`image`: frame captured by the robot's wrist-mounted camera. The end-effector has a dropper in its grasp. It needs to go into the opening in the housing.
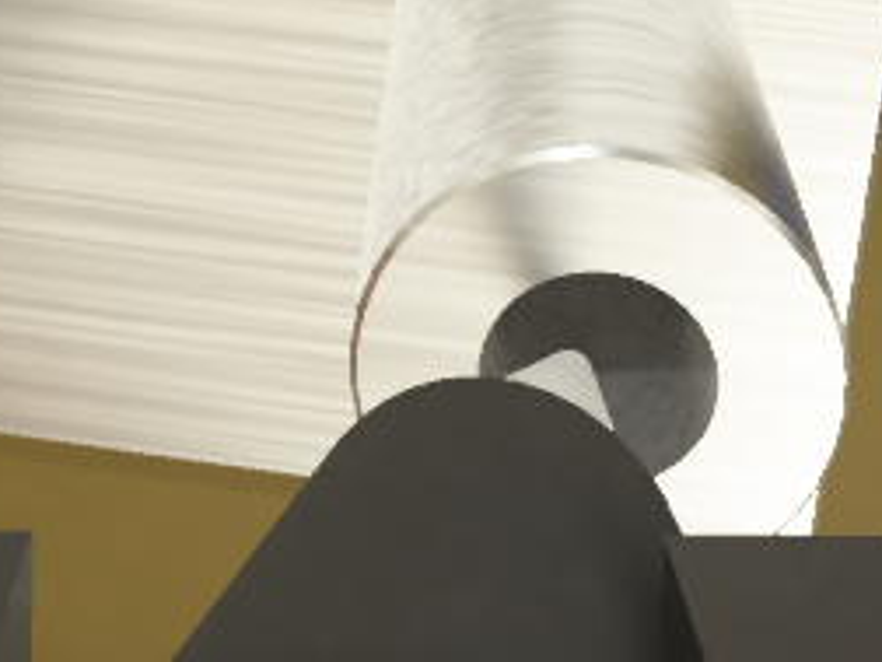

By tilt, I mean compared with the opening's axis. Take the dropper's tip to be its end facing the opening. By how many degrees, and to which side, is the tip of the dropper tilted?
7° to the right

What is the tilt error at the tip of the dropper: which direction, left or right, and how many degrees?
Right, 7°

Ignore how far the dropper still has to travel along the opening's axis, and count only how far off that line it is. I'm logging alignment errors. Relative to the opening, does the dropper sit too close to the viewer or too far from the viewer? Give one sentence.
It sits too close to the viewer.

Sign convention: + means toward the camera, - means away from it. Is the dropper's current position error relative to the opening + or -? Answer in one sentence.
The error is +.

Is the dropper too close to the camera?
Yes.

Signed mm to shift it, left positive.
-1.3 mm

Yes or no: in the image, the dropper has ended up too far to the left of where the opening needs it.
Yes

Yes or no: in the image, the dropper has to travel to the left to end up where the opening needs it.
No

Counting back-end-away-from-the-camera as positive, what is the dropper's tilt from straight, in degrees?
-21 degrees

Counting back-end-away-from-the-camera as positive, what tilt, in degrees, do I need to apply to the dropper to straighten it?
21 degrees

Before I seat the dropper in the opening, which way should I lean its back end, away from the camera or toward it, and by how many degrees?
Away from the camera, by 21 degrees.
